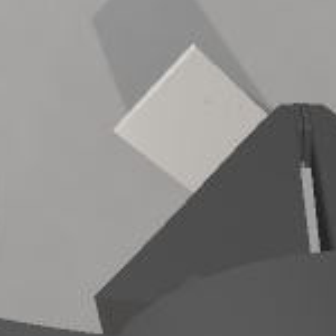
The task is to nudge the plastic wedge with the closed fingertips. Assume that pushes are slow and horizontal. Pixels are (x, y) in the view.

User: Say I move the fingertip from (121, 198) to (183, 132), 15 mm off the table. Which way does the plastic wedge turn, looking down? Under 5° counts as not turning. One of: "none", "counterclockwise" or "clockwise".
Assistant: none
